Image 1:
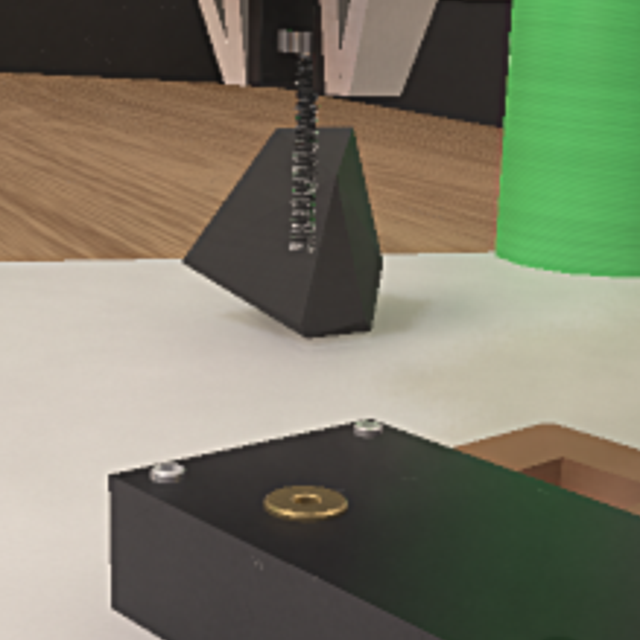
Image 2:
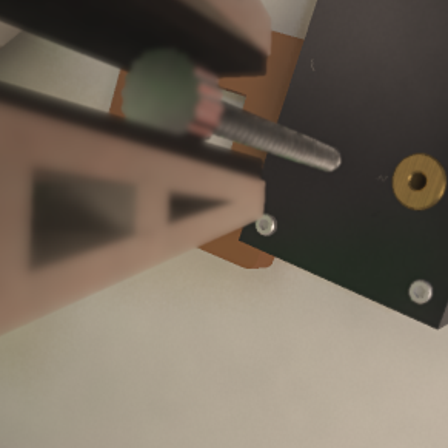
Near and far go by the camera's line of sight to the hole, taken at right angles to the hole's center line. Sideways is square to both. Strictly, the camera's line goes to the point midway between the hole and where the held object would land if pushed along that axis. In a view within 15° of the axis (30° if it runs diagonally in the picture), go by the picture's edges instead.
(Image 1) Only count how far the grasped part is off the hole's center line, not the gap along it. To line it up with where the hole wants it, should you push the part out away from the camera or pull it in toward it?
Pull in

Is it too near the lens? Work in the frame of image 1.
No

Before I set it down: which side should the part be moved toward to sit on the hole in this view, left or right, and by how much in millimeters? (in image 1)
Right, 1 millimeter

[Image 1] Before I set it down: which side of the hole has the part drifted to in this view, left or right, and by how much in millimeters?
Left, 1 millimeter

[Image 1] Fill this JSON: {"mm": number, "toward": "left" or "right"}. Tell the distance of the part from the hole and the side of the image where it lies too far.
{"mm": 1, "toward": "left"}
